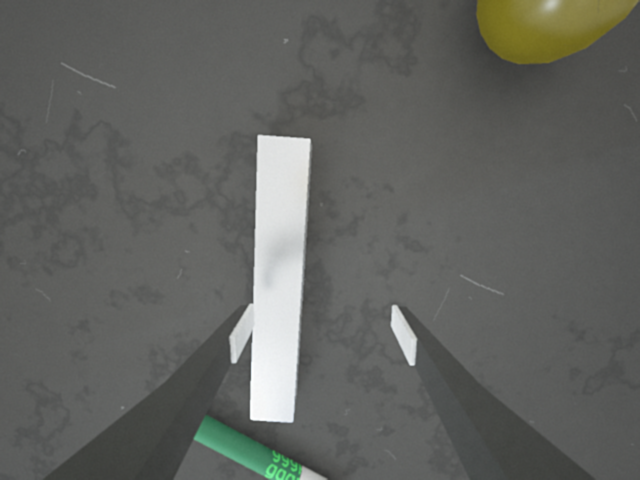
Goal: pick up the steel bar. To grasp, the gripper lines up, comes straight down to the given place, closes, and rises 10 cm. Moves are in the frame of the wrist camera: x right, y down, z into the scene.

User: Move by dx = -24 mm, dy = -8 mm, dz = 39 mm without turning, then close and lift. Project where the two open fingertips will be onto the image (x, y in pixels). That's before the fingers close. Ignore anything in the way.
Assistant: (232, 286) and (340, 287)

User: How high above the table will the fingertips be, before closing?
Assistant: 10 mm

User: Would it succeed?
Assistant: Yes.
